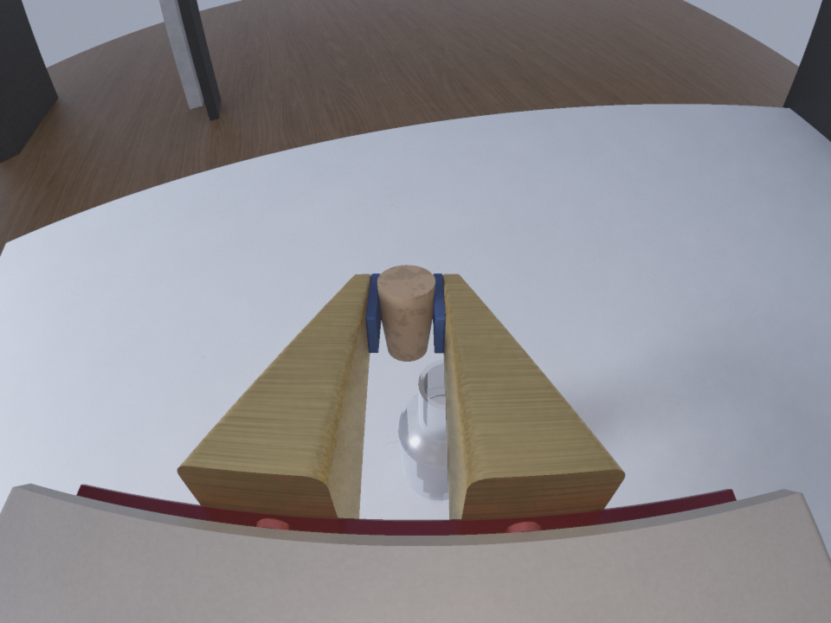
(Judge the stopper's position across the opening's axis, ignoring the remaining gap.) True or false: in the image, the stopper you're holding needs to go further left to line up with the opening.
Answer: False
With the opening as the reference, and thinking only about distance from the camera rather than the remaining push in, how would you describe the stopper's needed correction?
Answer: Closer to the camera
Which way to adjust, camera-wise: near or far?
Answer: Near.
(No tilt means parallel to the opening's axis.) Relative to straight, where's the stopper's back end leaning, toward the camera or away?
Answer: It's leaning away from the camera.
